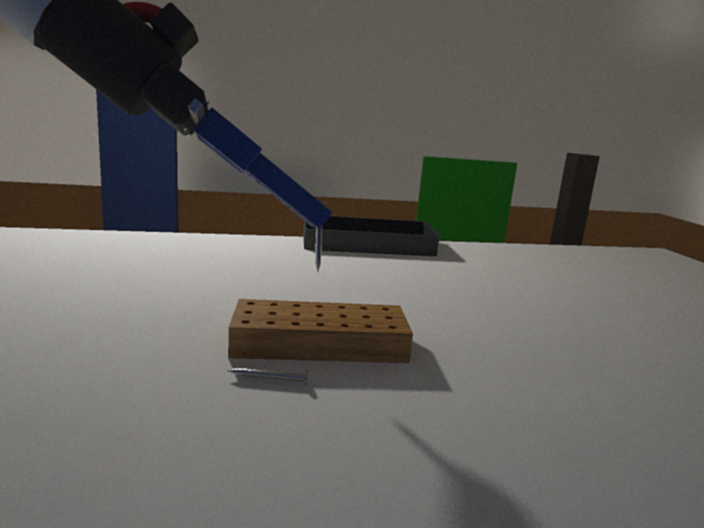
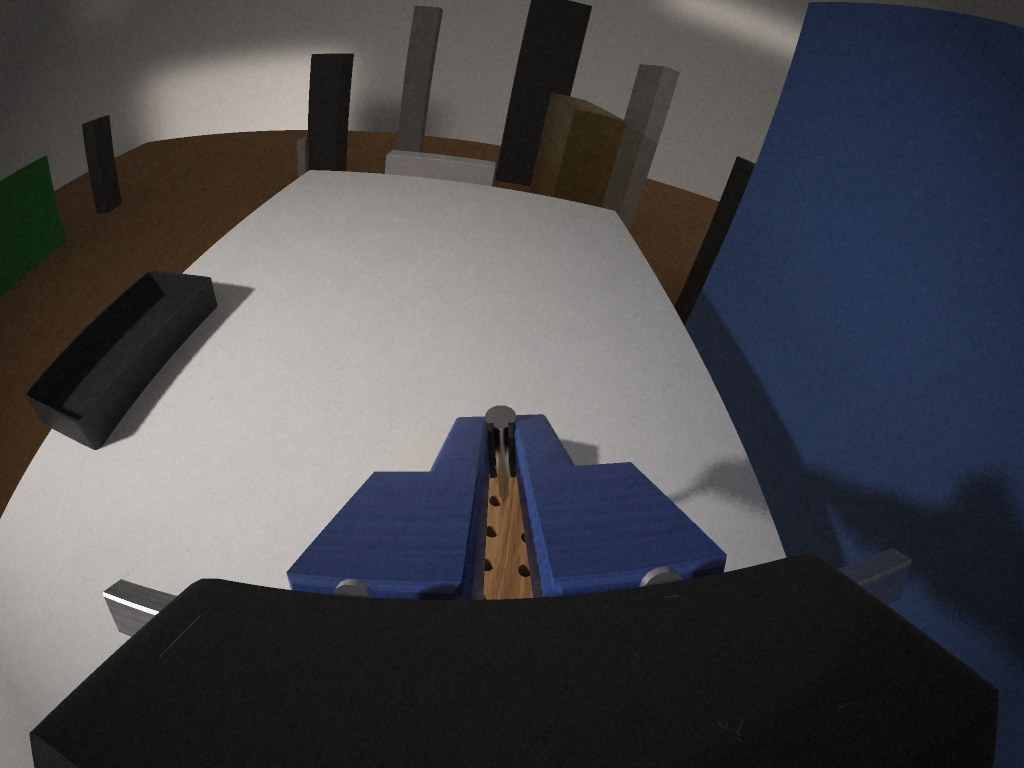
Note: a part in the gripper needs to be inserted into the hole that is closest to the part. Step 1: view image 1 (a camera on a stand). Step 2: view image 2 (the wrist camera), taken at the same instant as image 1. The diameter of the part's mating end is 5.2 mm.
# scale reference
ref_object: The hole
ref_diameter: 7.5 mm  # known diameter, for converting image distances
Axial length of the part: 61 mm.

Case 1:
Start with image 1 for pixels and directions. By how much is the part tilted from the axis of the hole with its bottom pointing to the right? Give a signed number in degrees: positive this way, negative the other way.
2

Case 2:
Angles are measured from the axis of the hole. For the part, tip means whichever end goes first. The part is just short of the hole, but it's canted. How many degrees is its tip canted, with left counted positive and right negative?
-2°

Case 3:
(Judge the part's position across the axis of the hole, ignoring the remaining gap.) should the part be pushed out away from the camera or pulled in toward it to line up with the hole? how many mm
pushed out away from the camera, 1 mm

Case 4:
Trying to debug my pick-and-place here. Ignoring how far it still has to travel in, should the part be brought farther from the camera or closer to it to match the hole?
Farther

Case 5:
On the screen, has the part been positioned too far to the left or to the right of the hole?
It has been positioned too far to the left.

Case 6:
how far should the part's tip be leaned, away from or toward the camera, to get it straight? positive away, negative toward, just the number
+11°

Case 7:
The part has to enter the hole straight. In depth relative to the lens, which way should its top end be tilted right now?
Toward the lens
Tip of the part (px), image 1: [317, 272]
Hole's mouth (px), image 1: [319, 315]
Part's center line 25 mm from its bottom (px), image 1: [318, 243]
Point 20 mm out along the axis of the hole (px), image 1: [321, 293]
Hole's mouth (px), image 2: [491, 531]
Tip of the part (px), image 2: [503, 502]
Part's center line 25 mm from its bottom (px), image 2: [502, 472]
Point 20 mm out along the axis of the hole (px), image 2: [497, 514]
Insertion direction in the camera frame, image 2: [-0.18, 0.72, 0.67]
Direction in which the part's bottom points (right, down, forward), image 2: [0.01, 0.73, 0.68]
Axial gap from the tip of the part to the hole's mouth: 39 mm
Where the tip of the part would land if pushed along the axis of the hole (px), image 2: [491, 538]
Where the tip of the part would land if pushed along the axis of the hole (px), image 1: [315, 315]

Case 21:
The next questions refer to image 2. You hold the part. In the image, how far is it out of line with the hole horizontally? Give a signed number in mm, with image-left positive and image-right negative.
-1 mm

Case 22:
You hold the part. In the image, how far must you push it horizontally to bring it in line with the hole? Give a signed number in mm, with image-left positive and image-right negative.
+1 mm
